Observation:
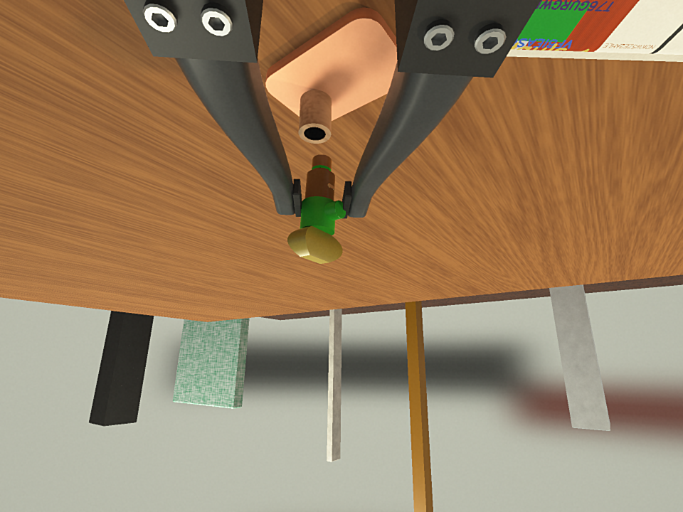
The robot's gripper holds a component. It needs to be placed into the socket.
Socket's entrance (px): (314, 133)
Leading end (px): (322, 159)
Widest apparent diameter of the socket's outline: 22 px
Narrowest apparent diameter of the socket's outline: 13 px
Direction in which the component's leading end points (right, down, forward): [0.05, -0.96, 0.28]
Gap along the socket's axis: 12 mm
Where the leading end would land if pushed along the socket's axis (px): (322, 135)
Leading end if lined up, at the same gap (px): (313, 157)
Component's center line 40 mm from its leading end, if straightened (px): (319, 251)

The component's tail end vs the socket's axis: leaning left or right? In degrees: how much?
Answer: Left, 2°

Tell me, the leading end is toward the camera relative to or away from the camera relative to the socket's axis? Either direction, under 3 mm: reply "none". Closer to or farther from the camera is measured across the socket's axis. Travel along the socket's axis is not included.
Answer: none

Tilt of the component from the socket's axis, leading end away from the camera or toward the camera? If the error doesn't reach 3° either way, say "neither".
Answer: neither

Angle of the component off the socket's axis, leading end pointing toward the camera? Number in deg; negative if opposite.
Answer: 1
